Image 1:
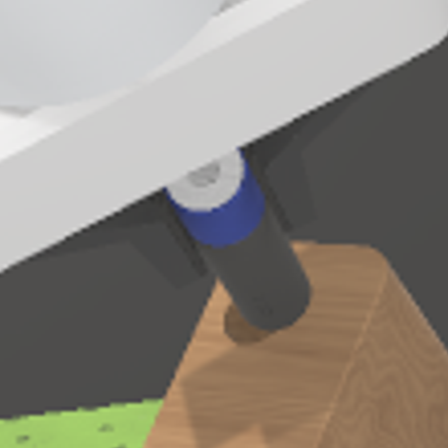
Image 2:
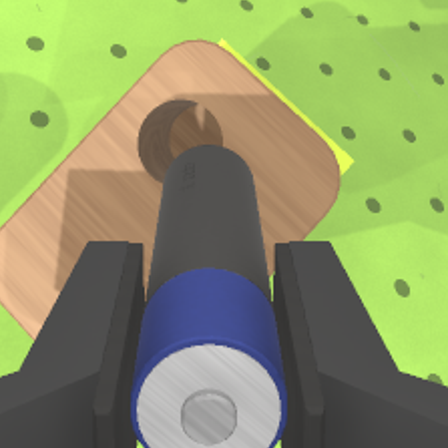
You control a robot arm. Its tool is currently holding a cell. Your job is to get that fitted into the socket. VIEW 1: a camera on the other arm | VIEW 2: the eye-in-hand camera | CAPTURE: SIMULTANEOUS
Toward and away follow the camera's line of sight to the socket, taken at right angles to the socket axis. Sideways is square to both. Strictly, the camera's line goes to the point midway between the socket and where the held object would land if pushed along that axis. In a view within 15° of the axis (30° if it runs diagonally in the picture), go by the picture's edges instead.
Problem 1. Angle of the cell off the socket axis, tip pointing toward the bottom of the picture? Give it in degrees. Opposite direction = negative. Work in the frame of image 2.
-18
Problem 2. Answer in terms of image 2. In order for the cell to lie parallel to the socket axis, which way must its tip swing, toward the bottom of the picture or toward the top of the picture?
down
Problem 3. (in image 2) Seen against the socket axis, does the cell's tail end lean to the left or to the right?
right
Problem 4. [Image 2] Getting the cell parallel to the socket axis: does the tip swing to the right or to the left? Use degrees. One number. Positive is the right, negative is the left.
7
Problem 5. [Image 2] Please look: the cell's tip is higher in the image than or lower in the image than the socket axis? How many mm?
7 mm lower
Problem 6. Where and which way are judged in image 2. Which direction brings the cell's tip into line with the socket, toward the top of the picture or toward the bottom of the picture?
up
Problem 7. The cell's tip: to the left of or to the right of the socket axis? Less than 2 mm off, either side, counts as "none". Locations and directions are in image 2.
right
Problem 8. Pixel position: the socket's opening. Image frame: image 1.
(256, 312)
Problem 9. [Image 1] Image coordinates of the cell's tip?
(274, 296)
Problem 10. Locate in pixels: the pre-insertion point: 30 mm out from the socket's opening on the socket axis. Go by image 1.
(181, 219)
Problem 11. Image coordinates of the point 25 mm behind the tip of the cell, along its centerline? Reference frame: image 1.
(242, 239)
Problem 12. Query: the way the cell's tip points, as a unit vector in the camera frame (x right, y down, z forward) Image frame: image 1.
[0.25, 0.27, 0.93]
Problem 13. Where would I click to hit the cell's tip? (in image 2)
(208, 187)
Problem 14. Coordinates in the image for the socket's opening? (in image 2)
(180, 143)
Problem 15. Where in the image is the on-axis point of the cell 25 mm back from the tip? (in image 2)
(208, 268)
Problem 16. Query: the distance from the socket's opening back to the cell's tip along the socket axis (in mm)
8
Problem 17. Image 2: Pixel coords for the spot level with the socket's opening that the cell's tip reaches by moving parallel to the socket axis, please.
(214, 183)
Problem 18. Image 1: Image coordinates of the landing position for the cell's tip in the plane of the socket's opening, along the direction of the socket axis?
(292, 318)
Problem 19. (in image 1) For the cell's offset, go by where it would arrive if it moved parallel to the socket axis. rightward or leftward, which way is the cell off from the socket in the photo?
rightward
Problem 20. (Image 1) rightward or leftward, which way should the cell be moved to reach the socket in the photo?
leftward
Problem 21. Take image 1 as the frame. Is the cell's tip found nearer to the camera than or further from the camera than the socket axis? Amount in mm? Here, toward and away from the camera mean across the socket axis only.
8 mm nearer
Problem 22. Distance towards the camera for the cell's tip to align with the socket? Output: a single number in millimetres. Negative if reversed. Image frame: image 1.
-8
